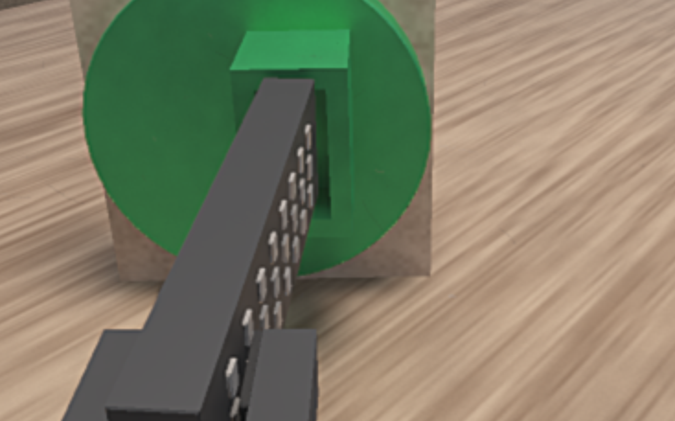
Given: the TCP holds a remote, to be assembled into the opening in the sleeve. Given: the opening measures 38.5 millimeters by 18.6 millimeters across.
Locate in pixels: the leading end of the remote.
(292, 136)

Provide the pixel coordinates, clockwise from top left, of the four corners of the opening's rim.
(254, 90), (325, 89), (331, 219), (265, 220)

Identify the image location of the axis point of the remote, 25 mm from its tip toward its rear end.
(276, 182)

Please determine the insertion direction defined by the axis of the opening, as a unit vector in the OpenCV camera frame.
[0.00, -0.45, 0.89]

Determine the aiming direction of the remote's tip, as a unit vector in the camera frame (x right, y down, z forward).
[0.07, -0.49, 0.87]

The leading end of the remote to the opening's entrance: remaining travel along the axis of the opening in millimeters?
1.4 mm

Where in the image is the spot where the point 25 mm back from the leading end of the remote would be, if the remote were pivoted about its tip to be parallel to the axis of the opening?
(283, 178)

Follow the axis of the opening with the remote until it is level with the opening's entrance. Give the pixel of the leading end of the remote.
(292, 134)

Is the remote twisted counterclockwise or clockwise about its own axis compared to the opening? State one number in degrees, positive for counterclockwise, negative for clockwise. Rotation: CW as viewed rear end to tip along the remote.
-1

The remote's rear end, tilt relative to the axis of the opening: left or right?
left

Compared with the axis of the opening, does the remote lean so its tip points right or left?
right

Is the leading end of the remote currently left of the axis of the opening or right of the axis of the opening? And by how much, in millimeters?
1.6 mm left

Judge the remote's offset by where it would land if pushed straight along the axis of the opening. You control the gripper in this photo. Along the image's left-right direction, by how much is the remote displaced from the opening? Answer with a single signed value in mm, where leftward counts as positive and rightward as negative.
+1.6 mm

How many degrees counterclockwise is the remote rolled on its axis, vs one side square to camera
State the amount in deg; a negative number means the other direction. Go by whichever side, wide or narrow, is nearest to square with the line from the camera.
20

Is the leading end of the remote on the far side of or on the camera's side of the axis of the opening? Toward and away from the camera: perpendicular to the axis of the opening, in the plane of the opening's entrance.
camera's side

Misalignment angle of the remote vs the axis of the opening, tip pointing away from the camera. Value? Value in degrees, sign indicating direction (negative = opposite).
-3

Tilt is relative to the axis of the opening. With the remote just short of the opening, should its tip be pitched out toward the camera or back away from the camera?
Back away from the camera
